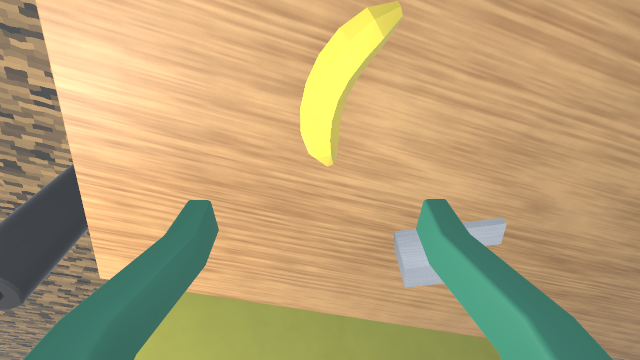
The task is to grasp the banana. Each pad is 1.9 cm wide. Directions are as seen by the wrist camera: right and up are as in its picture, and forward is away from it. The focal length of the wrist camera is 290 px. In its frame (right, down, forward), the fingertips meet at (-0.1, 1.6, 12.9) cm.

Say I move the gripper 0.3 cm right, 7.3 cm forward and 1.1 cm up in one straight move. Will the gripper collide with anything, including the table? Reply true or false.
false

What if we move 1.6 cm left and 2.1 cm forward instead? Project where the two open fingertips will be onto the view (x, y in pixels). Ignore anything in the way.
(198, 211) and (374, 210)

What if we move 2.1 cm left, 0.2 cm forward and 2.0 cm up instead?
(169, 170) and (371, 170)

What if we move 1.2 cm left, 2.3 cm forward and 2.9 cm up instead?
(208, 154) and (382, 154)

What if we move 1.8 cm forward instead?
(228, 211) and (408, 211)

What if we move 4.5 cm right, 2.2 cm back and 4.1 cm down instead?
(315, 336) and (561, 334)

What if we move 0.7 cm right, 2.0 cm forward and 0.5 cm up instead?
(243, 201) and (419, 200)

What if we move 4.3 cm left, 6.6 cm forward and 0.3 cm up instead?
(186, 199) and (322, 198)
